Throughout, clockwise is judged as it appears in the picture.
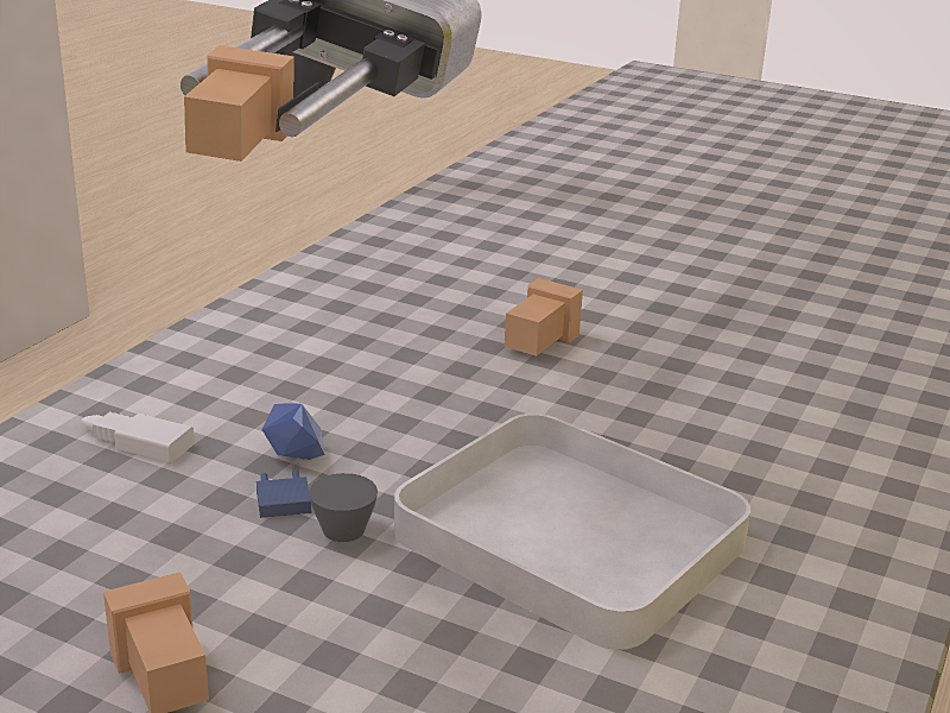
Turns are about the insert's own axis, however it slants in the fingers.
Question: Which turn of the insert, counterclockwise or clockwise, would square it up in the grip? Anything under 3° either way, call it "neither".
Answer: Clockwise
